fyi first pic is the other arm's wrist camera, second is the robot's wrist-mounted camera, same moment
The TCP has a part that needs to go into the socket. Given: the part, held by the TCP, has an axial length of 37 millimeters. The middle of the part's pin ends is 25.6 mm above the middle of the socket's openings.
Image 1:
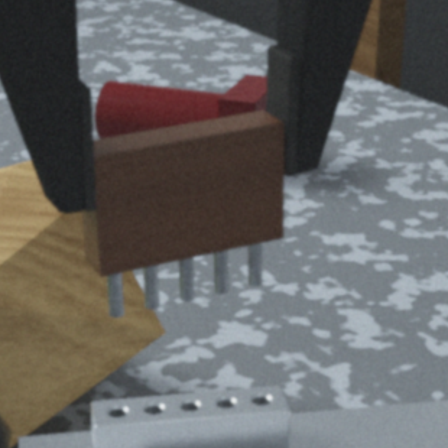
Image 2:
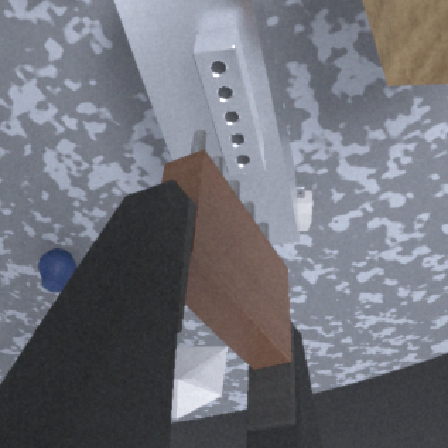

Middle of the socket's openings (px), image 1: (189, 405)
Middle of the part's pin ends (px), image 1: (187, 298)
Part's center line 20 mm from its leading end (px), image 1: (184, 211)
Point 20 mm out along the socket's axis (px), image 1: (189, 325)
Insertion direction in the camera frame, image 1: [0.01, 0.88, 0.48]
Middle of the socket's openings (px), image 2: (231, 117)
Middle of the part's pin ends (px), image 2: (233, 184)
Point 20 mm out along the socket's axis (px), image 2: (228, 169)
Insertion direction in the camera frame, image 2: [0.04, -0.63, 0.77]
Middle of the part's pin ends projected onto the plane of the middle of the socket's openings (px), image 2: (237, 116)
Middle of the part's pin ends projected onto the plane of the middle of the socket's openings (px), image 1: (188, 401)

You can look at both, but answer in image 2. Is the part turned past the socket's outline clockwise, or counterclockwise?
counterclockwise

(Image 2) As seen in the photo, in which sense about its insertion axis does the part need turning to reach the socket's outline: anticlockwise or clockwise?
clockwise

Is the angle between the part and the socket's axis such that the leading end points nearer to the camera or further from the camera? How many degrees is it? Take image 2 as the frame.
1° further
